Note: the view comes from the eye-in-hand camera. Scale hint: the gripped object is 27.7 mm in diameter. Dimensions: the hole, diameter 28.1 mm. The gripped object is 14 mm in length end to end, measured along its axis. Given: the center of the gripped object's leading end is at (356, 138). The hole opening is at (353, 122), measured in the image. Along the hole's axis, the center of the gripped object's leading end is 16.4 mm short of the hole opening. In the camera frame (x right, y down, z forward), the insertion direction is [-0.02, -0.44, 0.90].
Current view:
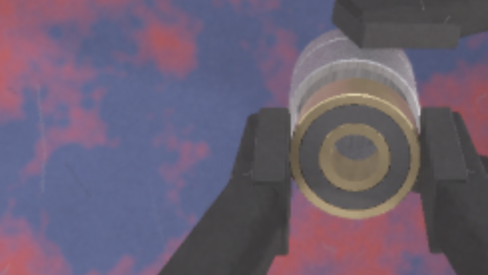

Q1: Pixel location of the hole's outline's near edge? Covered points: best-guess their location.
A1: (352, 68)

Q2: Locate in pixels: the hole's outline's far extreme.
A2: (355, 173)

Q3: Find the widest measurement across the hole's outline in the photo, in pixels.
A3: 116 px

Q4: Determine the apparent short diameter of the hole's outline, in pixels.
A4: 104 px

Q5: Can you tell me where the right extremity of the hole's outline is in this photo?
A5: (411, 120)

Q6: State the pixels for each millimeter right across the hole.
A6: 4.1

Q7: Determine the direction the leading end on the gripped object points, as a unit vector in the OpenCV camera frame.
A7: [0.02, -0.29, 0.96]

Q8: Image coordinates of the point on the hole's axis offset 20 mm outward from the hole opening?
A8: (354, 161)

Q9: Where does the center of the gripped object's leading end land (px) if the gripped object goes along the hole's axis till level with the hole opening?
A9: (355, 107)

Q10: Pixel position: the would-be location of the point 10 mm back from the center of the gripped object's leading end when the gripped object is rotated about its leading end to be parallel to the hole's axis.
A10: (357, 159)

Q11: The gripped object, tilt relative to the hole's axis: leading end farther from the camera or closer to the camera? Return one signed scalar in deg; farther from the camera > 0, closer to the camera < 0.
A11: +9

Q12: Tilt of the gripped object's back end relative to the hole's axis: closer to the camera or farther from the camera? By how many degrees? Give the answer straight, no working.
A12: Closer, 9°

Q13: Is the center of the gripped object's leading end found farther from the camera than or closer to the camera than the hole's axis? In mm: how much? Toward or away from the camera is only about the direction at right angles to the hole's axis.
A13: Closer, 3.9 mm

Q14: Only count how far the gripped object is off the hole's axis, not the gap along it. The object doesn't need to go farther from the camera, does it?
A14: Yes, it does.

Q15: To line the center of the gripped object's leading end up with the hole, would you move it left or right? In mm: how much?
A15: Left, 0.5 mm
